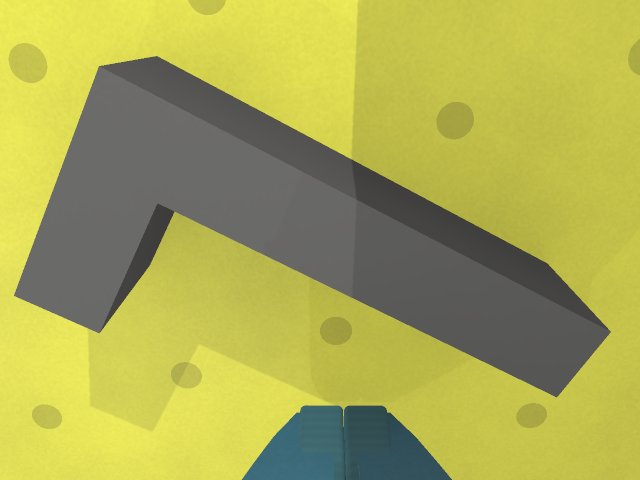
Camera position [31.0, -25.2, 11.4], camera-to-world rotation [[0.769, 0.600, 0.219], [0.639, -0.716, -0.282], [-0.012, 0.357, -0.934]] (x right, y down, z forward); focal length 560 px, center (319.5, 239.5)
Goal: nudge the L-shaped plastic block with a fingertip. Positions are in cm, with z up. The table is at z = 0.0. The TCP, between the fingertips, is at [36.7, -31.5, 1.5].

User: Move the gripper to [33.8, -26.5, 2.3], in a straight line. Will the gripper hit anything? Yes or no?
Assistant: Yes
